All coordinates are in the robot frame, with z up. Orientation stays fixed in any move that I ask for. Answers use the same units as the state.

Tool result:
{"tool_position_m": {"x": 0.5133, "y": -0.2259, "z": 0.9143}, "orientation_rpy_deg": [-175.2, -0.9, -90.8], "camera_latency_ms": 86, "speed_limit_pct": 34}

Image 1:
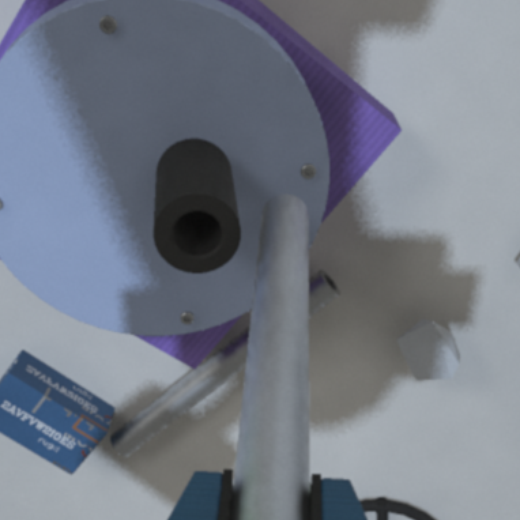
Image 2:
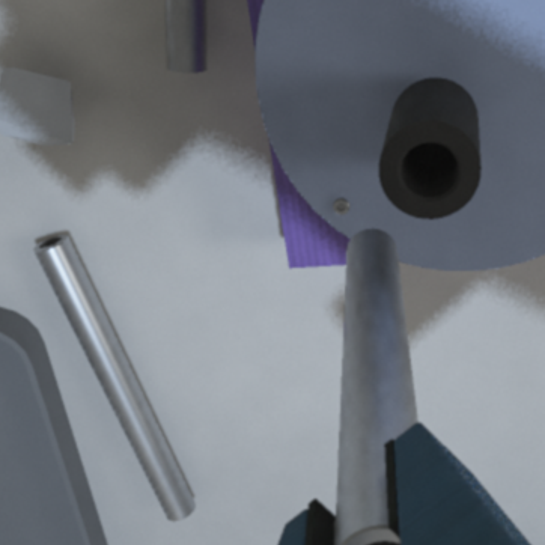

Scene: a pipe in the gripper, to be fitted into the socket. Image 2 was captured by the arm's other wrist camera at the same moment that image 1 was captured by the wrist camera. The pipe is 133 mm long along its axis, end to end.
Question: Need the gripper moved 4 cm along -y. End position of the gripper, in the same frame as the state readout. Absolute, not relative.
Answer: {"x": 0.5133, "y": -0.2659, "z": 0.9143}

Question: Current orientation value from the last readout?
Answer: [-175.2, -0.9, -90.8]
